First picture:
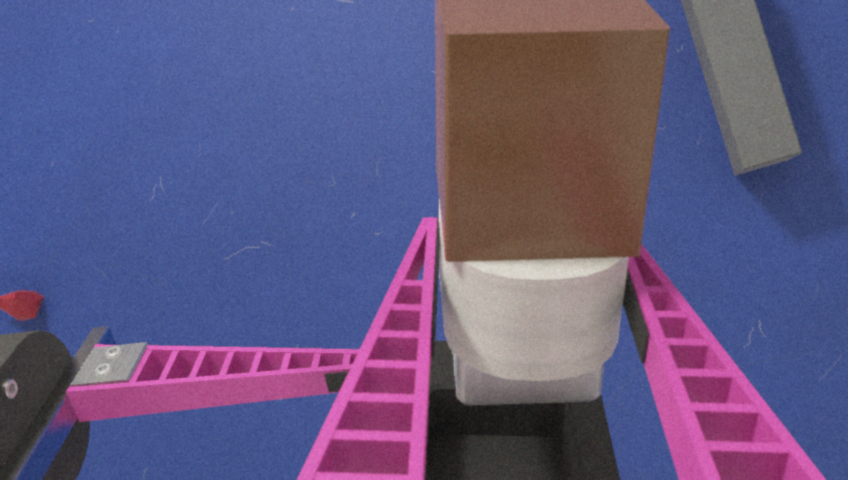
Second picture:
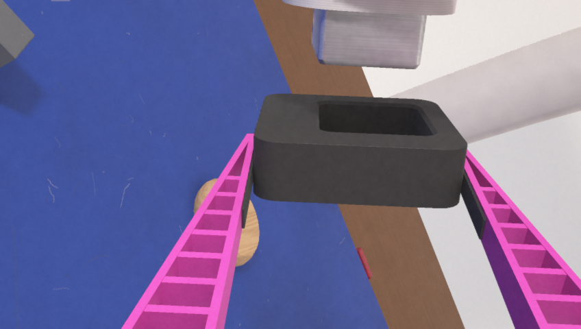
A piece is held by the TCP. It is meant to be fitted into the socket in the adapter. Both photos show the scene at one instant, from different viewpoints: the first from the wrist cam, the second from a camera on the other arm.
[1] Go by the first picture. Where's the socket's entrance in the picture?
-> (499, 433)
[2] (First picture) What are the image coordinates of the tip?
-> (520, 359)
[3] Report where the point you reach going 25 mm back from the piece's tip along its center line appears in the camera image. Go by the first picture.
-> (526, 260)
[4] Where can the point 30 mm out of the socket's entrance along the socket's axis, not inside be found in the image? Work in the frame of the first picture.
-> (505, 321)
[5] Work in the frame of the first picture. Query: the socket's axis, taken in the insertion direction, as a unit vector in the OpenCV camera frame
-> [0.00, 0.87, 0.49]
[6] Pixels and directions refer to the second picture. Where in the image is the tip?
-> (361, 57)
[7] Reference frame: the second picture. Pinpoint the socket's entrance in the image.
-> (372, 116)
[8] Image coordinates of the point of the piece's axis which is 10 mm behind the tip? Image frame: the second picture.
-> (365, 23)
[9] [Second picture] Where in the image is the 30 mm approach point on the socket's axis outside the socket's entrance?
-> (381, 15)
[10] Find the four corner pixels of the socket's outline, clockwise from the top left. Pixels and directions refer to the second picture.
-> (318, 100), (416, 104), (436, 135), (319, 130)
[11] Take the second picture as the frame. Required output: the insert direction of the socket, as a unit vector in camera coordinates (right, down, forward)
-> [-0.03, 0.93, 0.36]
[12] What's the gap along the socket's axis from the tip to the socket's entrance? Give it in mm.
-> 17.2 mm
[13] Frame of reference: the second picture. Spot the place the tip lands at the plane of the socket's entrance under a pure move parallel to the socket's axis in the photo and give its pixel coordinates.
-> (357, 112)
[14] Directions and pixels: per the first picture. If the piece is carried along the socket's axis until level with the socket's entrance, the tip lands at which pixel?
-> (516, 421)
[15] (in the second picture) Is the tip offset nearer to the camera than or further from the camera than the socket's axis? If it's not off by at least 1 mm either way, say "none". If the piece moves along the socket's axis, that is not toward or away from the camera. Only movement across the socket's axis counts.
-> Further
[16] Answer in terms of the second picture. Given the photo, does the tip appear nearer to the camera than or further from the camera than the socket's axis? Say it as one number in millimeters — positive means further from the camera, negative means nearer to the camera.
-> 3.6
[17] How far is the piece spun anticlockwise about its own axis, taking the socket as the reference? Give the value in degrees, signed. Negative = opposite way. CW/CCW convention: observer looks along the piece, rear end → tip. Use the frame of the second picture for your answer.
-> 4
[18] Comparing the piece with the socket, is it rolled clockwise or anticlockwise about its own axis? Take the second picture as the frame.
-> Anticlockwise
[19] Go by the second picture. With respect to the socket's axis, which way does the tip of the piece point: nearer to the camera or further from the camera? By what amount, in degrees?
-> 0°
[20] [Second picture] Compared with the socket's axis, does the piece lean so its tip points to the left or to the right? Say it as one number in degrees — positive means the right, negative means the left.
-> -2
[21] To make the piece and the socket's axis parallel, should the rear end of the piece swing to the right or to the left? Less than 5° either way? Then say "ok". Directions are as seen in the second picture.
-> ok
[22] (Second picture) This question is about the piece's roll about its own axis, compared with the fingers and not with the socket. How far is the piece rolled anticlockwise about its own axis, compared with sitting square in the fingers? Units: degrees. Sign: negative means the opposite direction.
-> 4
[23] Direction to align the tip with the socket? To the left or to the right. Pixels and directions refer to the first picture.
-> Left
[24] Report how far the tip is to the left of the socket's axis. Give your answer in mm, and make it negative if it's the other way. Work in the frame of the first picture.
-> -3.7
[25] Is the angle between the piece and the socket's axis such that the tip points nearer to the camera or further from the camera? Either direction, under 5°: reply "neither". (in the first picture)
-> neither
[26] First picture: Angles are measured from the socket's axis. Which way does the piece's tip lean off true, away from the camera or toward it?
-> Away
